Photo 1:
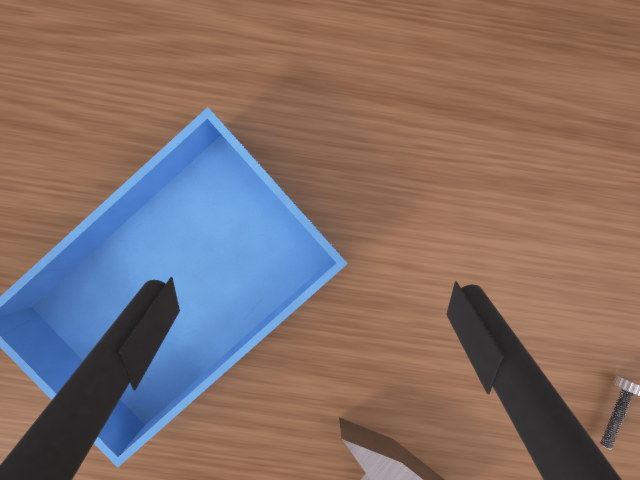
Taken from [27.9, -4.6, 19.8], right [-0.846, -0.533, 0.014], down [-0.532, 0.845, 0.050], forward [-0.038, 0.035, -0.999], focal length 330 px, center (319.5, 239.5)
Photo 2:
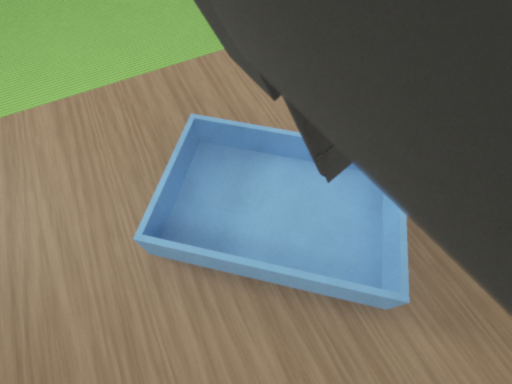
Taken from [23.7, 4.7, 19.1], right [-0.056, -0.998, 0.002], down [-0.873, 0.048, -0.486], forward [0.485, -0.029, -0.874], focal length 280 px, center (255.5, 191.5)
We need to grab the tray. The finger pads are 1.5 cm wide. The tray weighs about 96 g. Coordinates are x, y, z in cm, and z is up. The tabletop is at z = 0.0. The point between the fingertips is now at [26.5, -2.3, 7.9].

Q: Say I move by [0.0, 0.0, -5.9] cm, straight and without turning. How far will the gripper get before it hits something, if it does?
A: All the way

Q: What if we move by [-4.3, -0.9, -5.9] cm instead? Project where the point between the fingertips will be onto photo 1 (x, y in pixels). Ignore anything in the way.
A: [390, 300]

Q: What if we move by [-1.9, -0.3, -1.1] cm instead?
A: [358, 307]

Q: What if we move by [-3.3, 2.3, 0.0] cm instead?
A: [356, 397]

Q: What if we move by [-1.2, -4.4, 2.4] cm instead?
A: [431, 208]

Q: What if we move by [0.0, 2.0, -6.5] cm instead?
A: [296, 300]

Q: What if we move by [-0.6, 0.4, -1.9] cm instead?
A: [320, 302]

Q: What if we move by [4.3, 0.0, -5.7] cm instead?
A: [246, 230]
